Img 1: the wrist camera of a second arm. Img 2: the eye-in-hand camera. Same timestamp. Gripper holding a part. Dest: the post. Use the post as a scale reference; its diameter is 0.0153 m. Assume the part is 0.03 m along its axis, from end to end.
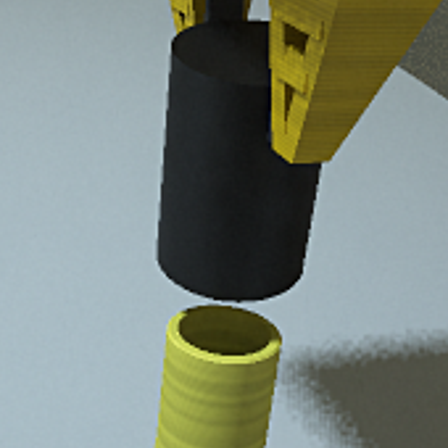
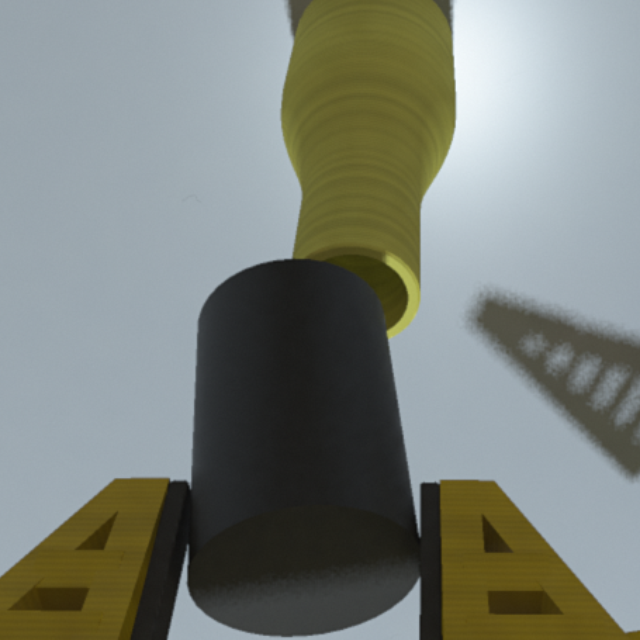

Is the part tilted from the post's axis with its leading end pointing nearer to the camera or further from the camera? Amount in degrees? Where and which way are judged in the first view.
further, 9°

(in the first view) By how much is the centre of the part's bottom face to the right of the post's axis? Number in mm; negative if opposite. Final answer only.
-0.5

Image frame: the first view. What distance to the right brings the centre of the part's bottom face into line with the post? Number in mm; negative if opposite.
0.5

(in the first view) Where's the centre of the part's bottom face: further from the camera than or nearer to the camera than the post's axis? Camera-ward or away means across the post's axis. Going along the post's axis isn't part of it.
further

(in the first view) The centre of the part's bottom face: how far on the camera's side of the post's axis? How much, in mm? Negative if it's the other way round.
-6.5

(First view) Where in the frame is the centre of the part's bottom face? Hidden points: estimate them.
(229, 259)

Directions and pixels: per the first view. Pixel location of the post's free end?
(224, 331)

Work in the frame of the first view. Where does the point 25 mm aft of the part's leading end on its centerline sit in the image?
(250, 88)

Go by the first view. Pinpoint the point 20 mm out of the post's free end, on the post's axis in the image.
(242, 191)

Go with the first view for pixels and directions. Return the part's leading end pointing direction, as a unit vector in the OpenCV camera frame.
[-0.05, 0.81, 0.59]

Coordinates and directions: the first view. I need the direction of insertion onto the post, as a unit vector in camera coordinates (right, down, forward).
[-0.07, 0.89, 0.46]

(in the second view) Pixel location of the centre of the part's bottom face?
(292, 326)

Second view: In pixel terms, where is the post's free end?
(353, 297)

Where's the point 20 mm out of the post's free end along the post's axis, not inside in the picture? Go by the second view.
(342, 428)

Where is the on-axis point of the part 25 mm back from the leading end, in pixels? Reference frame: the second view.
(303, 527)

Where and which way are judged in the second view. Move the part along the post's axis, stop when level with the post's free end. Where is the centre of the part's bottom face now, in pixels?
(298, 282)

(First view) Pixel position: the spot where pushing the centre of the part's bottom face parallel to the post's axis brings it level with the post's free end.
(223, 308)

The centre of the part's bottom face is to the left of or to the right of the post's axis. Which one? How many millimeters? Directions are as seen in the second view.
left, 6.4 mm

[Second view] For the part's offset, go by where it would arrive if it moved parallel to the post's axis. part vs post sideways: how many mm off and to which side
6.4 mm, left
